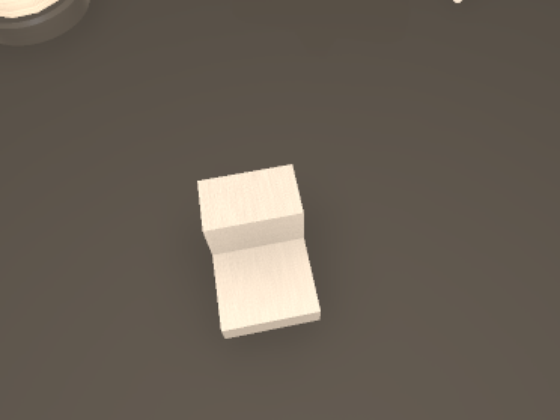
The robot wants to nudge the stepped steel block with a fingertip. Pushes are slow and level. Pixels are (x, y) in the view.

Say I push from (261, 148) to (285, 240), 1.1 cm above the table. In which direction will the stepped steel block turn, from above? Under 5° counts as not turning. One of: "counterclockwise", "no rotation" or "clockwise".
clockwise
